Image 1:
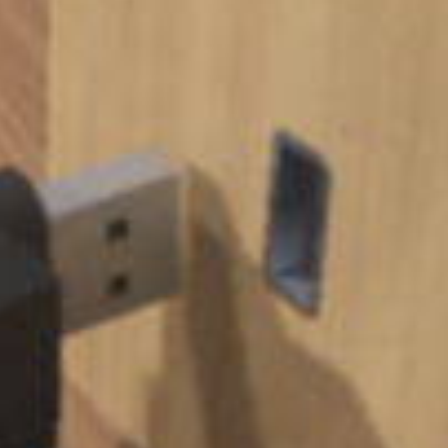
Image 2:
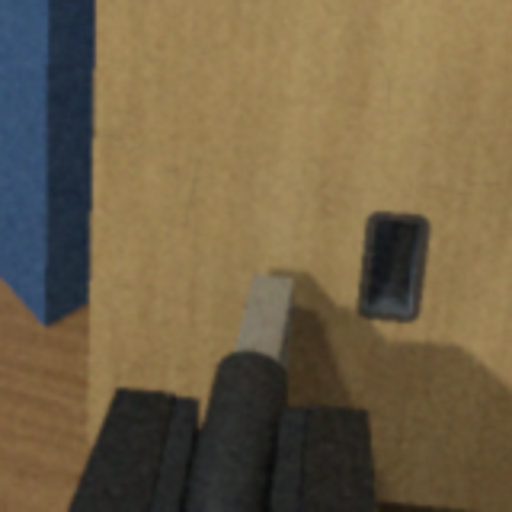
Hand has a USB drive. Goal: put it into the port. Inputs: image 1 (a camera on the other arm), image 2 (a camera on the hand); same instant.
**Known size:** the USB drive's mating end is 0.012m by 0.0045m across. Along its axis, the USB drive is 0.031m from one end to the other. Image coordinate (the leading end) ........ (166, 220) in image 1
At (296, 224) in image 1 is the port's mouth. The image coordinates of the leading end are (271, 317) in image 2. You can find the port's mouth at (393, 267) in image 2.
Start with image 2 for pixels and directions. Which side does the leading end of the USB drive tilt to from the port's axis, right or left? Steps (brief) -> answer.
Leading end at (271, 317)
20 mm back along its center line: (234, 494)
If it were straight, that would be at (247, 486)
The difference has a component of 13.0 px left
At about 10.85 px/mm, that's 13.0 / 10.85 = 1.2 mm
Its back end leans asin(1.2 / 20) = 3° that way, so its leading end points right
=> Right
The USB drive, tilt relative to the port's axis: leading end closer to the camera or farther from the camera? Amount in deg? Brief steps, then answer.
If it were straight, the USB drive would be seen about 44° from end-on
It's seen about 48° from end-on
Its back end leans 48 - 44 = 4° farther from the camera, so its leading end points closer to the camera
=> Closer, 4°
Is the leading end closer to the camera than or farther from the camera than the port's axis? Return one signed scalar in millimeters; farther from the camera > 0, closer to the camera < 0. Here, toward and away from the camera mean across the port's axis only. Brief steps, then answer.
Image 2: leading end at (271, 317), port at (393, 267)
Image 1: leading end at (166, 220), port at (296, 224)
Let g be the gap along the axis, d the offset away from image 2's camera, and s the offset to the right in image 2
s ≈ -12.9 mm
In image 2 it looks 5.1 mm out along the axis: 0.67 g + 0.74 d + 0.05 s = 5.1
In image 1 it looks -3.8 mm across the axis (down is positive): 0.77 d + 0.64 s = -3.8
Solving: g = 2.2 mm, d = 5.8 mm
=> 5.8
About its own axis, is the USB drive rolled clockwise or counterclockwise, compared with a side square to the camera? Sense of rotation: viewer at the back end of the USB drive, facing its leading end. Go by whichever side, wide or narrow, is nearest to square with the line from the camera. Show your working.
Across its leading end, its midline runs from (250, 314) to (291, 319)
Square to the camera, that would run from (251, 312) to (291, 321)
So it's rolled about 7° counterclockwise
=> Counterclockwise
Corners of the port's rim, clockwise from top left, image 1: (281, 138), (323, 169), (310, 309), (270, 277)
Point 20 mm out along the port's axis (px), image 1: (66, 307)
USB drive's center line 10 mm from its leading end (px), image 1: (54, 260)
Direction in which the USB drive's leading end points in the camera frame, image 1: [0.90, -0.32, 0.30]
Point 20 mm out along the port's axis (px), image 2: (392, 428)
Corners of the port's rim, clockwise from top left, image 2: (376, 218), (421, 223), (409, 315), (365, 311)
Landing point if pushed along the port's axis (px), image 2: (273, 301)
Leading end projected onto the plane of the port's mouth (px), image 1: (190, 212)
